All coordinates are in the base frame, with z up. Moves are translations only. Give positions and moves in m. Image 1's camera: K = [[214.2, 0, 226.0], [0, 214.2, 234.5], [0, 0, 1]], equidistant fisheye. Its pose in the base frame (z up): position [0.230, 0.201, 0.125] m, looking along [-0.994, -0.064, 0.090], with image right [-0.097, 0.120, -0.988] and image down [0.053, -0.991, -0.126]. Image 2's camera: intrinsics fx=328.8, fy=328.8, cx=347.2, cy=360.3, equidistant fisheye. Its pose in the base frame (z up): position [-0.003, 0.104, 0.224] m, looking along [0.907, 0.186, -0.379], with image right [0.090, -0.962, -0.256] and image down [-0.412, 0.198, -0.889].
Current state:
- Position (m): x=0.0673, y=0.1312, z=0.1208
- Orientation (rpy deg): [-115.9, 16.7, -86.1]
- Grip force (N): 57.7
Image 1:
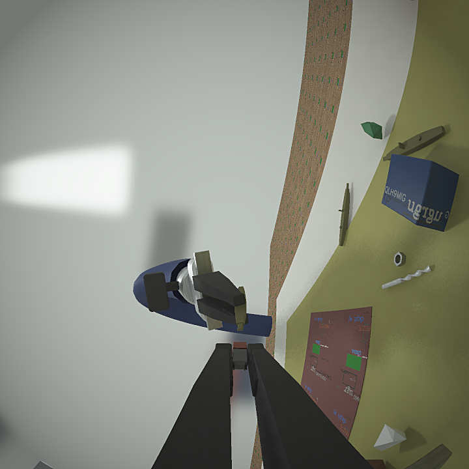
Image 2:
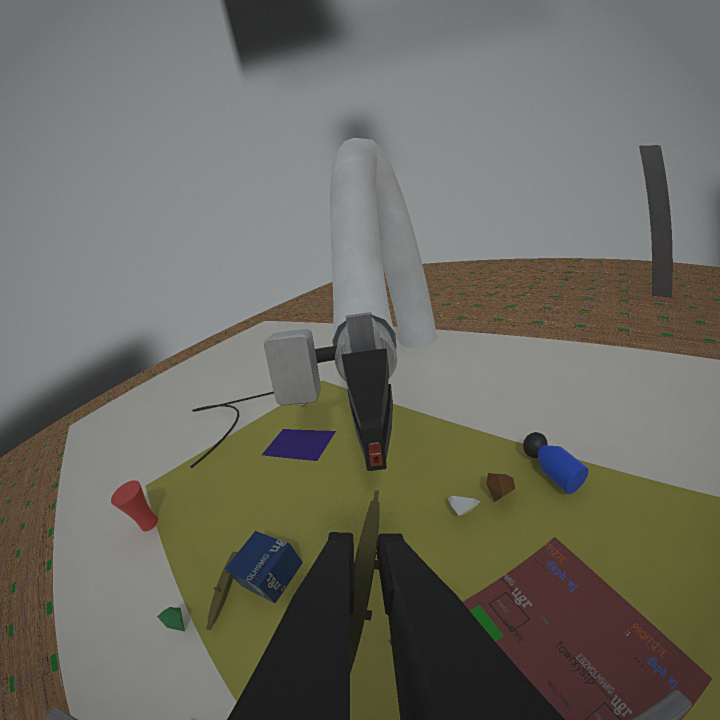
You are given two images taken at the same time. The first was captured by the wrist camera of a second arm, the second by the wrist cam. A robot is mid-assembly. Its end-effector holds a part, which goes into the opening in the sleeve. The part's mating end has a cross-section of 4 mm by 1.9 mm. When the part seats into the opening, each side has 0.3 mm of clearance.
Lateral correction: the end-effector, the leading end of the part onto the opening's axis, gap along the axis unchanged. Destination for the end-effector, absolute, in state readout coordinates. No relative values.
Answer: x=0.0674, y=0.1302, z=0.1208

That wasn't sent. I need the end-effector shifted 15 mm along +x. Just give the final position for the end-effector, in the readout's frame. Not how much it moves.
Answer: x=0.0823, y=0.1312, z=0.1208
